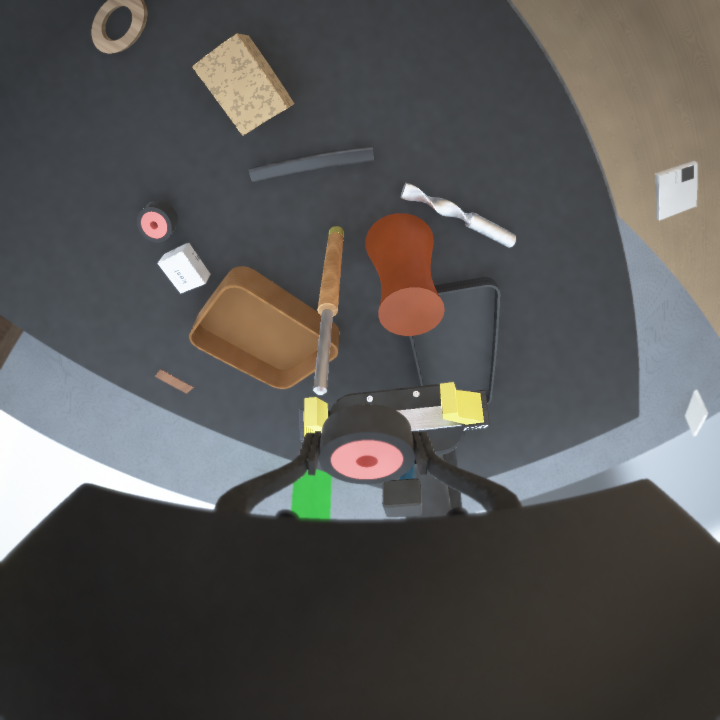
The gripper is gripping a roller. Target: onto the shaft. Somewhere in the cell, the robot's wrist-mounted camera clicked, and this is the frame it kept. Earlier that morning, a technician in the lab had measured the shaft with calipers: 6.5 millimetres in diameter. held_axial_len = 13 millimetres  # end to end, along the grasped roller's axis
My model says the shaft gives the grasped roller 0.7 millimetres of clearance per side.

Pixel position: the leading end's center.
(366, 433)
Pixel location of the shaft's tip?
(319, 393)
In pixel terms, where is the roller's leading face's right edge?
(410, 434)
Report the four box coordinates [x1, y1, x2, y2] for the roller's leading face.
[322, 402, 411, 457]
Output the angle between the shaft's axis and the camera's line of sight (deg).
58 degrees
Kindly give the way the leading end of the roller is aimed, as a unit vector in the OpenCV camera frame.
[0.00, -0.63, 0.78]
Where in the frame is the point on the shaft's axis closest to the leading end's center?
(315, 446)
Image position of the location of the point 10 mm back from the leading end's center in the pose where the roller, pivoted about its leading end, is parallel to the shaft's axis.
(366, 456)
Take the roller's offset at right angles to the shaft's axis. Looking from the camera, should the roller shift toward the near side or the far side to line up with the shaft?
Far side
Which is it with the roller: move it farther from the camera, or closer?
Move it farther from the camera, 15.9 mm.
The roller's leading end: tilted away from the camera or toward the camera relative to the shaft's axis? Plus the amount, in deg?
away, 13 degrees
